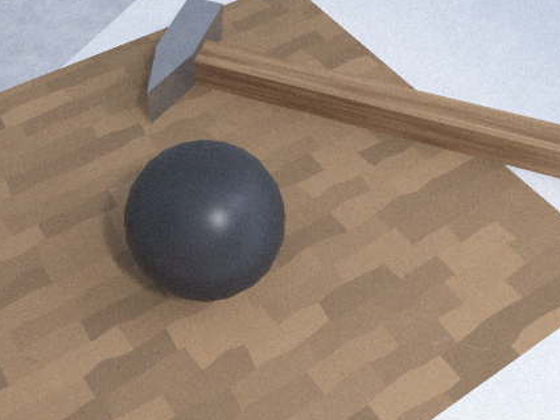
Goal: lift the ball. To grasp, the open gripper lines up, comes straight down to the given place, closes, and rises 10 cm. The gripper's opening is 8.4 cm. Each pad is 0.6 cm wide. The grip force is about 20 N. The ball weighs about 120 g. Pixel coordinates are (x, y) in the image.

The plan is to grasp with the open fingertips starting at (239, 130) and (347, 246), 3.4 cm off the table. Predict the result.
The fingers miss it, and close on air.
